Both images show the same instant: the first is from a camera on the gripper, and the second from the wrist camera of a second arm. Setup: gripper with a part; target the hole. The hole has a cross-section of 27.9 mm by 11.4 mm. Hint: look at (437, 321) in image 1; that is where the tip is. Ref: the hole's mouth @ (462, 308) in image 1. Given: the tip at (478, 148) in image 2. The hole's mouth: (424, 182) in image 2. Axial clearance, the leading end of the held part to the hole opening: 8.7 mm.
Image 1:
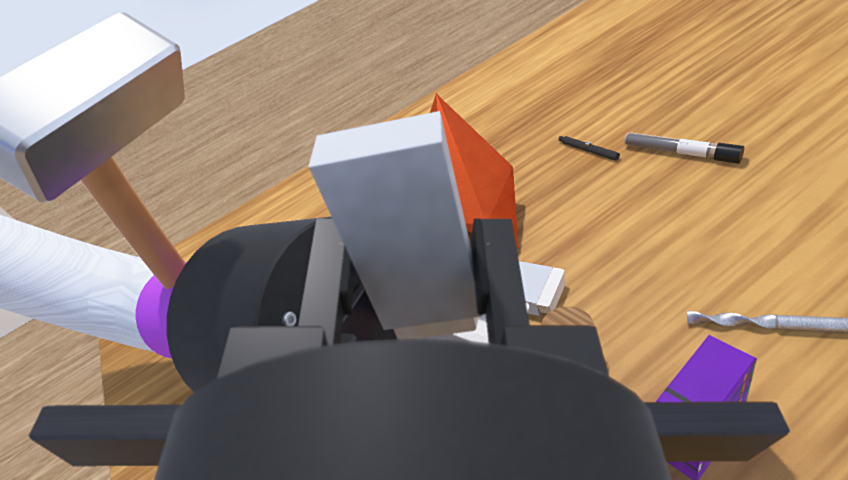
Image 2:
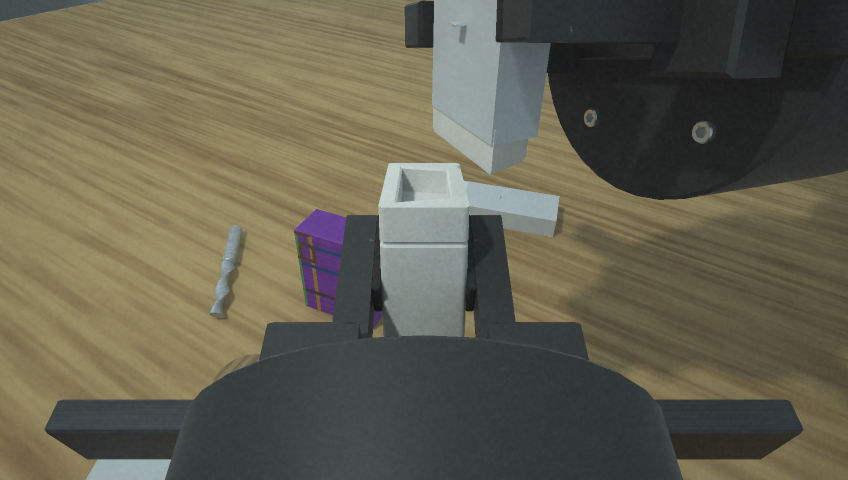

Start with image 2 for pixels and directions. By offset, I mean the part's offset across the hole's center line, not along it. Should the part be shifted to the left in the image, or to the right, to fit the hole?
It should be shifted to the left.
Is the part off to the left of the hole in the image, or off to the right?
It's off to the right.
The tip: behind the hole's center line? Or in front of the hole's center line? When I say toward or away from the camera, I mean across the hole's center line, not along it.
In front
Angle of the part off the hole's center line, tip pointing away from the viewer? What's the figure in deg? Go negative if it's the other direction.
10.4
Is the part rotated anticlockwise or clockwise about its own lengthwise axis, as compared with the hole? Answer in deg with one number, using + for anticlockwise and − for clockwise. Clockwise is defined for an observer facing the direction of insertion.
25.7
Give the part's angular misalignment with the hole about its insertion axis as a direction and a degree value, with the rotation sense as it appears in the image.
anticlockwise 25.7 deg
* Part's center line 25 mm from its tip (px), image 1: (416, 259)
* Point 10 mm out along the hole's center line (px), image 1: (463, 288)
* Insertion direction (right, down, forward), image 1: [0.05, 0.67, 0.74]
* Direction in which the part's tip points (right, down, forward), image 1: [0.22, 0.70, 0.68]
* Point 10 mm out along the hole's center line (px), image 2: (424, 139)
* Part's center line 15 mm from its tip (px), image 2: (484, 80)
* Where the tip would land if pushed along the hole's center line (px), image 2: (477, 185)
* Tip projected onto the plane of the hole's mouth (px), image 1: (438, 338)
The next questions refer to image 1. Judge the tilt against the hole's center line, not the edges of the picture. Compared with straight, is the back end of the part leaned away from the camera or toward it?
Away from the camera
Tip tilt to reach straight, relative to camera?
3.6° away from the camera.
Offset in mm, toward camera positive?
10 mm
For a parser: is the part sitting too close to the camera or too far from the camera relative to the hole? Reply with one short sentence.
It is too close to the camera.
